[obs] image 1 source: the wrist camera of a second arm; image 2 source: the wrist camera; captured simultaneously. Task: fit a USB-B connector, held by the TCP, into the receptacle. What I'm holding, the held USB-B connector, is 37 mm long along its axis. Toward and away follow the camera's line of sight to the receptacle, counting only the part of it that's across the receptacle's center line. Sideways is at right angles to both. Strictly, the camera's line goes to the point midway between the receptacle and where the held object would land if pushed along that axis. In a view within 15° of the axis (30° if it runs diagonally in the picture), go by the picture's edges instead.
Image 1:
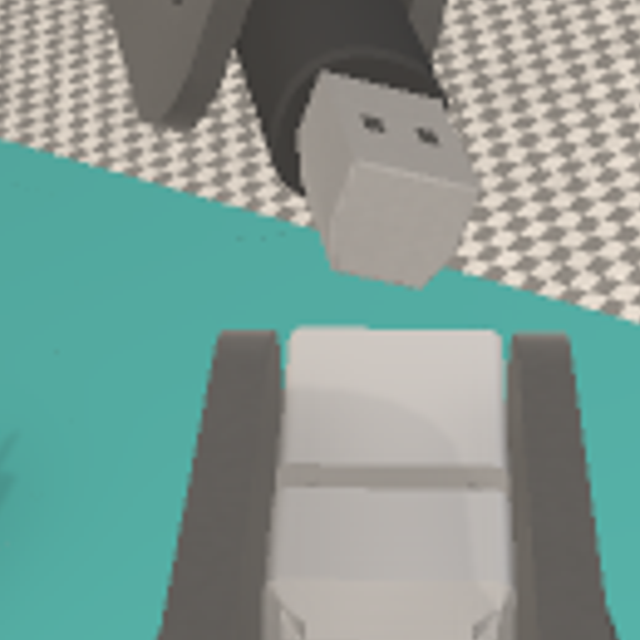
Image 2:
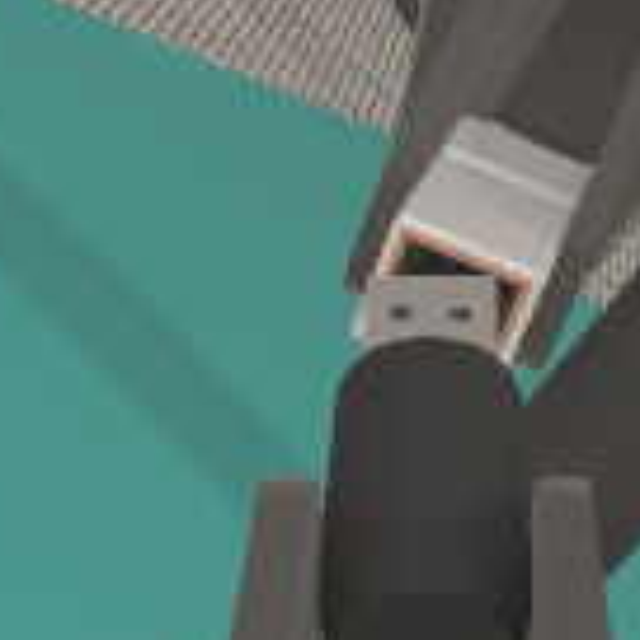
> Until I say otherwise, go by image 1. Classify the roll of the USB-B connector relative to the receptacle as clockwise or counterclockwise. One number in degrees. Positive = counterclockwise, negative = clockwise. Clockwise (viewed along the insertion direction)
+20
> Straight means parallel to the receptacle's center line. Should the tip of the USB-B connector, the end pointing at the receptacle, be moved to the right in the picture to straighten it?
No
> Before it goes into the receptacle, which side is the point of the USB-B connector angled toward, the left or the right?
It's angled toward the right.
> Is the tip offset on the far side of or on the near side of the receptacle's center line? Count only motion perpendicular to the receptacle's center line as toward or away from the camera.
Near side
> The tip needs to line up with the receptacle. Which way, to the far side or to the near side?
Far side
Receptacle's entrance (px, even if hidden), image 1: x=395, y=409
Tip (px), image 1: x=398, y=229
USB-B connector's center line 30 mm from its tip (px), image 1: x=313, y=14
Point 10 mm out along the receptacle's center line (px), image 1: x=397, y=314
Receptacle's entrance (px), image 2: x=445, y=309
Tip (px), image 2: x=431, y=324
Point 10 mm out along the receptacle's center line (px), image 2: x=413, y=369
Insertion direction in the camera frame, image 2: [0.22, -0.42, 0.88]
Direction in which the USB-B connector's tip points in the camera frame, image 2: [0.02, -0.48, 0.88]
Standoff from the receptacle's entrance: 11.9 mm
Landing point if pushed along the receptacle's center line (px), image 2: x=468, y=255
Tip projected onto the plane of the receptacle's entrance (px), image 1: x=395, y=337
